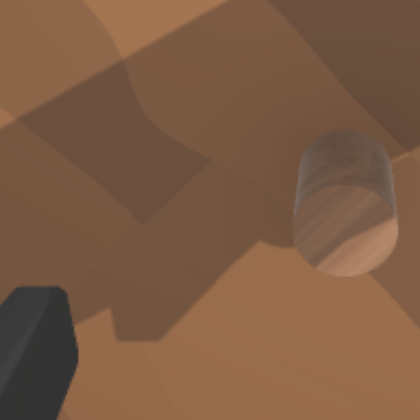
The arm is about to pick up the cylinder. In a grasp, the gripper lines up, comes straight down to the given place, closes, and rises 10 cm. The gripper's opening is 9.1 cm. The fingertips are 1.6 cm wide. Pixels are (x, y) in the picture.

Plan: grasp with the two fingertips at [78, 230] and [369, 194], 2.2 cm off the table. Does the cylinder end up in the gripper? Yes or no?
No
